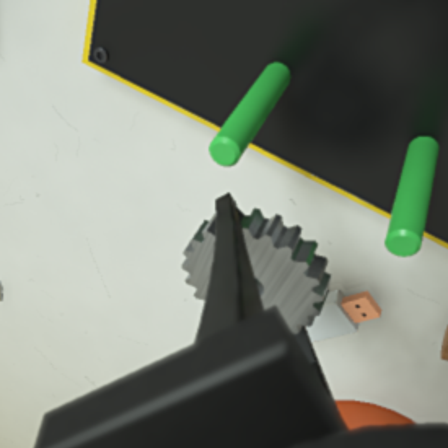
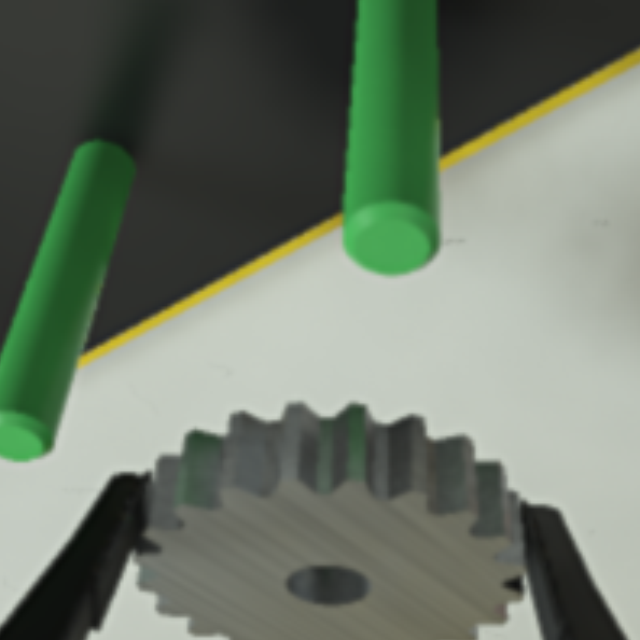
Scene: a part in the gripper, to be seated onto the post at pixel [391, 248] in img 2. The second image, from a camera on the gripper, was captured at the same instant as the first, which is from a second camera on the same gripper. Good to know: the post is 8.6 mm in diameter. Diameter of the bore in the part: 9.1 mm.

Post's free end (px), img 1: (402, 246)
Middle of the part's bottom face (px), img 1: (259, 265)
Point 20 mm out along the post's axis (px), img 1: (390, 301)
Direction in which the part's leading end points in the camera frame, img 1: [0.42, -0.67, 0.61]
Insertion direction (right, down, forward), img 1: [0.40, -0.65, 0.65]
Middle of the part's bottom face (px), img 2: (331, 512)
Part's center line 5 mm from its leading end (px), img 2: (329, 553)
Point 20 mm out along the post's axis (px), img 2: (386, 435)
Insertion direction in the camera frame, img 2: [0.07, -0.71, 0.70]
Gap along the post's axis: 1.2 mm
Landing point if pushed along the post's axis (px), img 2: (332, 504)
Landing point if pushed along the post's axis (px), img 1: (260, 262)

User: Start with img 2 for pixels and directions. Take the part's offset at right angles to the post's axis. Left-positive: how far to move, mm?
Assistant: -4.4 mm

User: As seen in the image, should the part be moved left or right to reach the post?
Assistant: Right

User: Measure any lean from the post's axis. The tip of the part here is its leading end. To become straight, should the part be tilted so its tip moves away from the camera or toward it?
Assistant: It should be tilted so its tip moves away from the camera.

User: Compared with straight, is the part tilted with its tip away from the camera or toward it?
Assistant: It's tilted with its tip toward the camera.

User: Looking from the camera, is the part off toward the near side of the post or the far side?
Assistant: Far side

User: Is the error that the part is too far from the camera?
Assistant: Yes

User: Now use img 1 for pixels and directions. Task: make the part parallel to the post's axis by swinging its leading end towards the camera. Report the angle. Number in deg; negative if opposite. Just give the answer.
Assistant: -2
